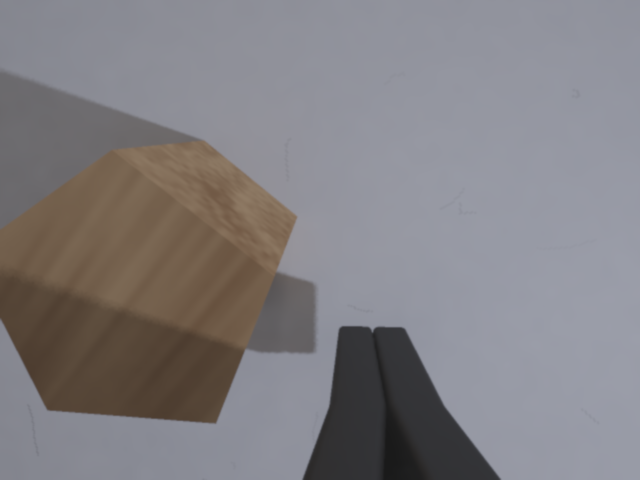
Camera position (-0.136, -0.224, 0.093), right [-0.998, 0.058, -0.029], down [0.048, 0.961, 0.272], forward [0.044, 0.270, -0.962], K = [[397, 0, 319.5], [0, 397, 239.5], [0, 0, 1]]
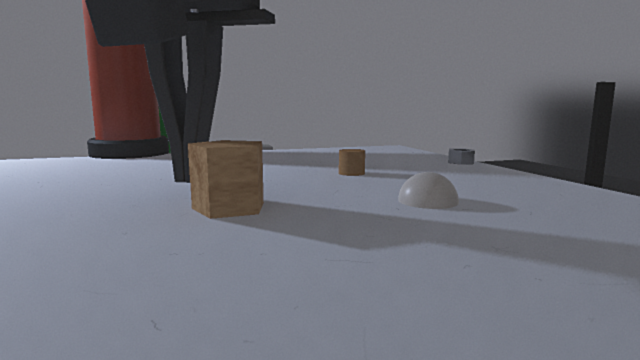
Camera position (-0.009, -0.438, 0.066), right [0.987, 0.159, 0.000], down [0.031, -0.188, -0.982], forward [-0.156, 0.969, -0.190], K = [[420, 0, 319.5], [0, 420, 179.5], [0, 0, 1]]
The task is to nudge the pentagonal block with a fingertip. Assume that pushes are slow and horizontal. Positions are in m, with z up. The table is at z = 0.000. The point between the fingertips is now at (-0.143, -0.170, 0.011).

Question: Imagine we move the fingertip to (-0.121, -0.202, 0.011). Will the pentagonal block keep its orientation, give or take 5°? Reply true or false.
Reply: false

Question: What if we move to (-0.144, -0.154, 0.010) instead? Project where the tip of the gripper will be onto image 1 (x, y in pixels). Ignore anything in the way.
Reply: (377, 418)

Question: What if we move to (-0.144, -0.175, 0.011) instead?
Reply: (376, 347)
